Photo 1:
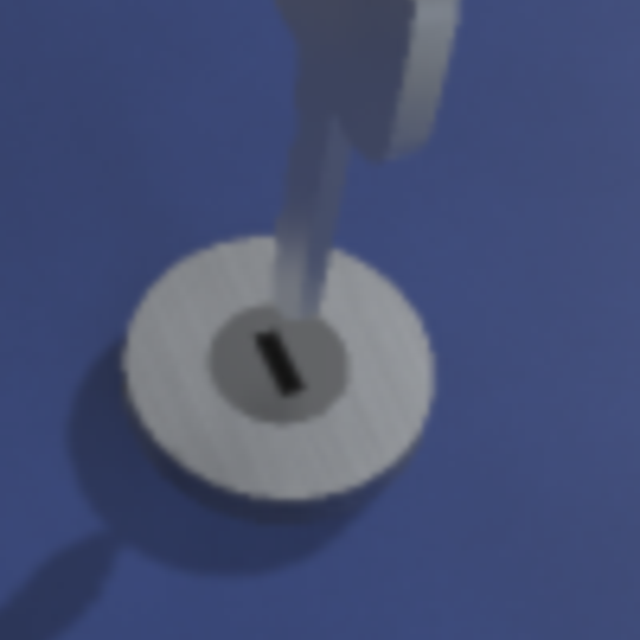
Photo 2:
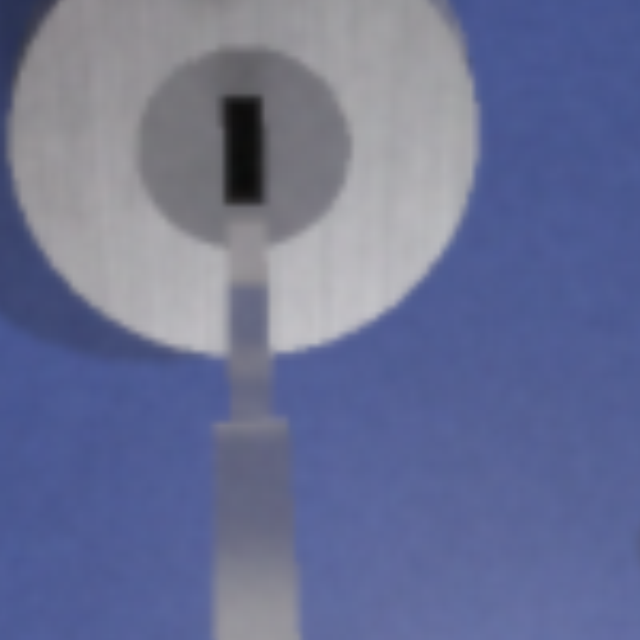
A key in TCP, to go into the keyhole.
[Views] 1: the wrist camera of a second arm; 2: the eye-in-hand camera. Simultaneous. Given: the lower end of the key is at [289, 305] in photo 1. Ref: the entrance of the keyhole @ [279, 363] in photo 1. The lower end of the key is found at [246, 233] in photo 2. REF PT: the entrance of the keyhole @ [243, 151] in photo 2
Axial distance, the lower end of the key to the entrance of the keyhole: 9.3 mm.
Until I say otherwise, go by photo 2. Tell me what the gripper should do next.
It's lined up and straight, so slide it straight in.
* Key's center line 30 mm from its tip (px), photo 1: [326, 88]
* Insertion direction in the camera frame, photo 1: [0.00, 0.59, 0.81]
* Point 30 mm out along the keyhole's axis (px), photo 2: [252, 446]
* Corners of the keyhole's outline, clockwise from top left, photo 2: [221, 95], [263, 94], [265, 204], [225, 205]
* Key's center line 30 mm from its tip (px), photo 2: [255, 559]
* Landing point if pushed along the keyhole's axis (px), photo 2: [243, 151]
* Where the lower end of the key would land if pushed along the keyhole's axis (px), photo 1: [279, 363]

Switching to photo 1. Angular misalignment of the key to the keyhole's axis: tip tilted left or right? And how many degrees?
0 degrees
